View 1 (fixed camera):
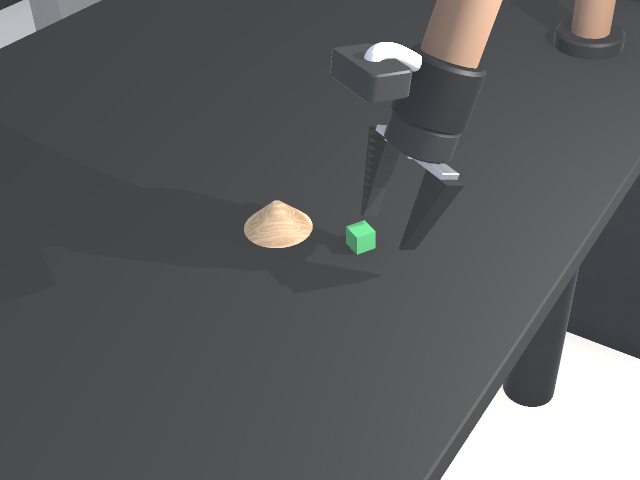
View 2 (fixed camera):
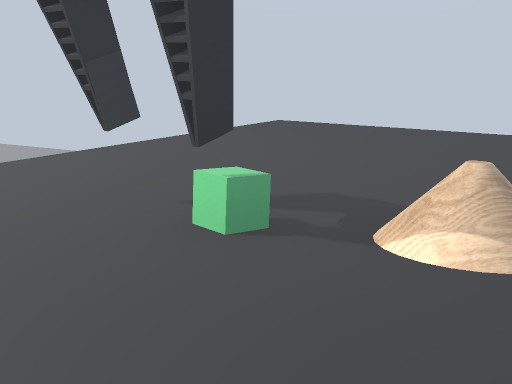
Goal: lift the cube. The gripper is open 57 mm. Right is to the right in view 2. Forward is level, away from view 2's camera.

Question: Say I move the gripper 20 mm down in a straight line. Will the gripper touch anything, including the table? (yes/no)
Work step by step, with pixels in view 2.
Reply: Path of the gripper's tip: (163, 130) to (163, 180)
Height above the table: 33 mm to 13 mm
After 13 mm, a finger hits the cube at (212, 175).
Answer: yes
